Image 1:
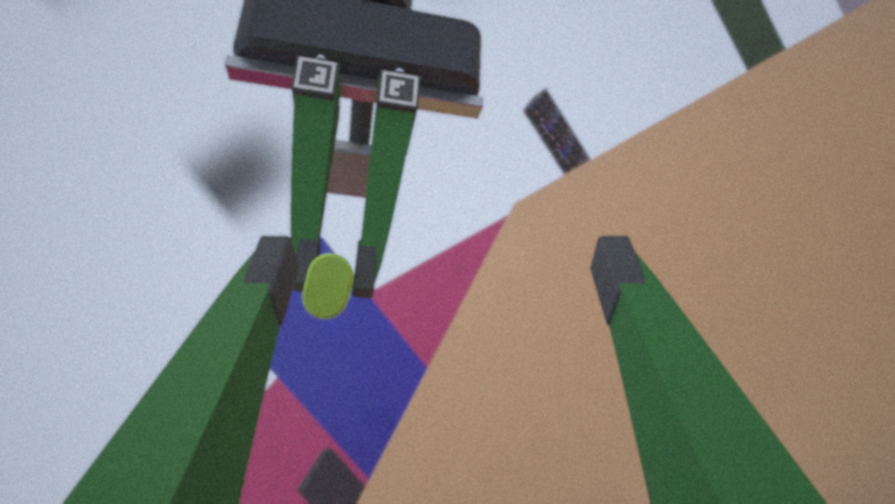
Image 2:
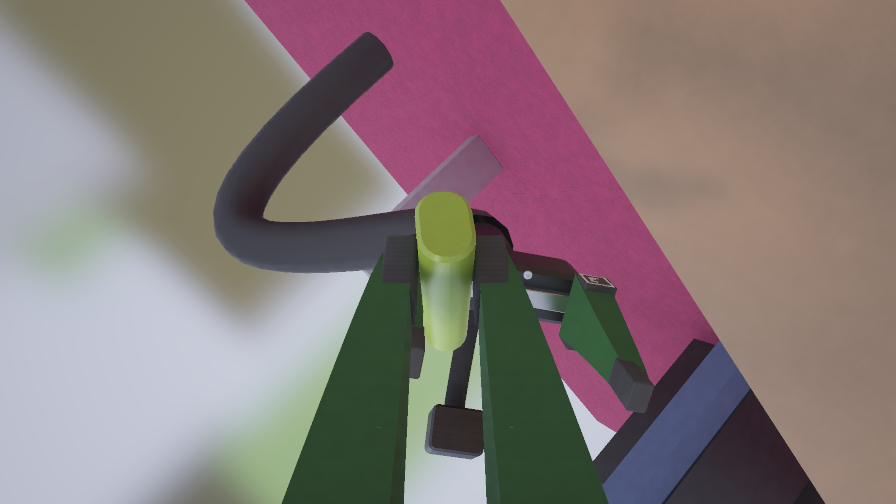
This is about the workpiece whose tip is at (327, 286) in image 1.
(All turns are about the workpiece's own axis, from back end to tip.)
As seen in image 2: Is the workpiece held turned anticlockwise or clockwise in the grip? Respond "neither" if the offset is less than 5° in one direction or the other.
anticlockwise
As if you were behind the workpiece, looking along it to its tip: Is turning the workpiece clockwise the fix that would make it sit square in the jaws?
yes
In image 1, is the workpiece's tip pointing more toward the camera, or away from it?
toward
